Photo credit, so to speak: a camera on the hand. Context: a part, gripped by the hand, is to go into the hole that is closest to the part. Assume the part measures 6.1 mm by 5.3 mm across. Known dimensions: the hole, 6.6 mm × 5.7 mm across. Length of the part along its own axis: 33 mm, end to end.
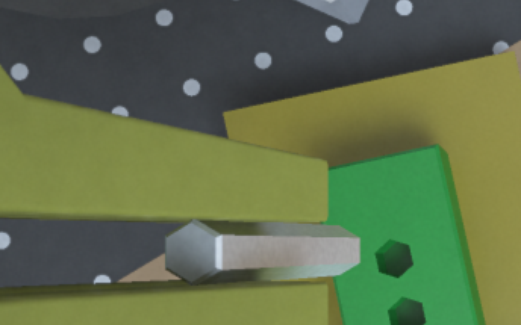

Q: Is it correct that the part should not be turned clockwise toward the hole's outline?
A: Yes
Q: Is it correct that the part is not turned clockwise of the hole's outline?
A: No
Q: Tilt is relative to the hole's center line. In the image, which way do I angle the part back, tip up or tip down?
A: Tip down
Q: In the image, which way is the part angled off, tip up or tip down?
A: Tip up
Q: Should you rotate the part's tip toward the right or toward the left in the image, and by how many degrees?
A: Toward the left, 9°
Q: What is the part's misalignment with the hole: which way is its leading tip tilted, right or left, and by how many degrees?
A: Right, 9 degrees
